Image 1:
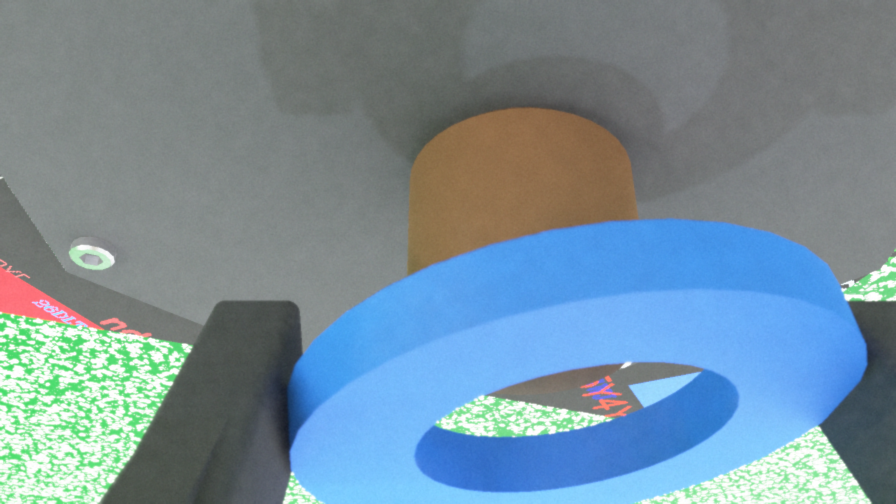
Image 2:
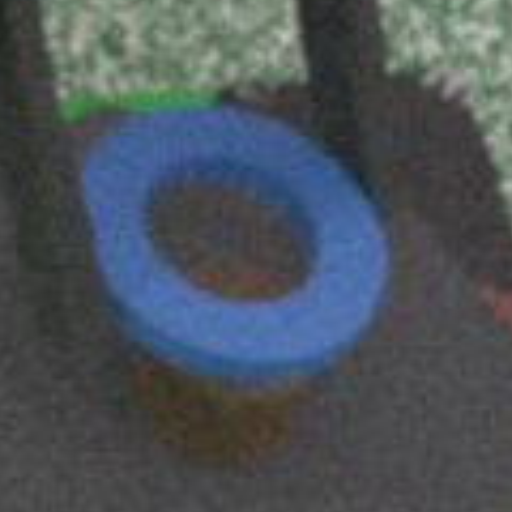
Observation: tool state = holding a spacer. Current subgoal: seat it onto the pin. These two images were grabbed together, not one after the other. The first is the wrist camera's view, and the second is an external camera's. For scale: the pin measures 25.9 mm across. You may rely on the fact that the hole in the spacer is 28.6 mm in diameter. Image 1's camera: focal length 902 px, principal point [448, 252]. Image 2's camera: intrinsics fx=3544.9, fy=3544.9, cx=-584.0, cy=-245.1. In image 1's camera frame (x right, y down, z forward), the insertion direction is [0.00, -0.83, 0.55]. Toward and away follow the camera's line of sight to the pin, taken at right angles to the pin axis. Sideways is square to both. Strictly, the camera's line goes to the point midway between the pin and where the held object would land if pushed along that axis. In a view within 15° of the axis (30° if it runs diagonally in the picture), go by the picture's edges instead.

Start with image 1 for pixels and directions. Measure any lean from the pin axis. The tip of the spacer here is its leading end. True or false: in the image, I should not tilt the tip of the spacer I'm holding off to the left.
True
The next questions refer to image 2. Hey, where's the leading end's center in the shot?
[220, 250]
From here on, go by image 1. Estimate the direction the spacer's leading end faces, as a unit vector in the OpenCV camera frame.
[-0.14, -0.83, 0.54]
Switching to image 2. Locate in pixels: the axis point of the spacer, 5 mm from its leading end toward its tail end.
[229, 232]
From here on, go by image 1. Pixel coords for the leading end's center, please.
[562, 375]
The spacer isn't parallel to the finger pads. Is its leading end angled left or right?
left
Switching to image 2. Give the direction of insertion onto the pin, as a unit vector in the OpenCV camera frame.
[0.01, 0.65, 0.76]
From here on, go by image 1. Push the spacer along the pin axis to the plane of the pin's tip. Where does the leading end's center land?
[556, 306]
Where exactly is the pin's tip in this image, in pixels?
[529, 350]
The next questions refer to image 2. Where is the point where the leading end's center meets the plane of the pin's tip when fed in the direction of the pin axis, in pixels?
[213, 274]
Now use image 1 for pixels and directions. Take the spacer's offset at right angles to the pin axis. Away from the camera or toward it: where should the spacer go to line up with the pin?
Away from it
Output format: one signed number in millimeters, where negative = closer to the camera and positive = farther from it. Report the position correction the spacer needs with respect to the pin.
8.9
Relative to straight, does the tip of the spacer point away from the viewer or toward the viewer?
toward
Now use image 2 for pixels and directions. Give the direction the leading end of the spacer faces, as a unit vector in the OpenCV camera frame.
[-0.11, 0.68, 0.72]
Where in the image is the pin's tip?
[237, 323]
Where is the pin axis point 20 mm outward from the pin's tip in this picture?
[258, 255]
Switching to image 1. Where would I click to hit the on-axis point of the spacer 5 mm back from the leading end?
[573, 426]
